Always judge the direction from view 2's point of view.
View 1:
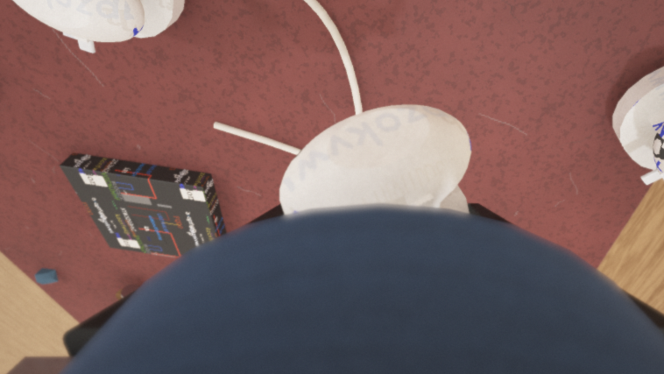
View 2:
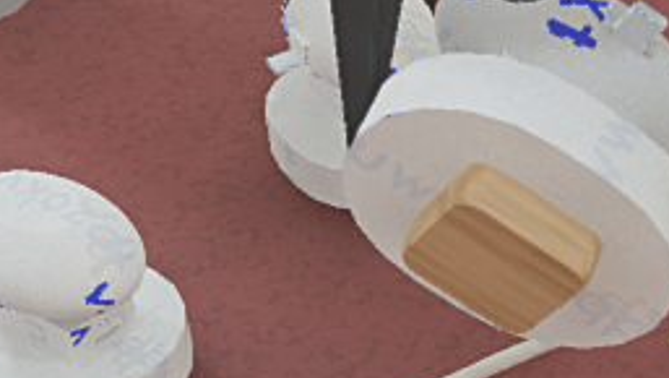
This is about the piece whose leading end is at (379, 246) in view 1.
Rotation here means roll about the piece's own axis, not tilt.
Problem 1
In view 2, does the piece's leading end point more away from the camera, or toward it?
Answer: toward
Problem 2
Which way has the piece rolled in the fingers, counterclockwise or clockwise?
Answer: clockwise
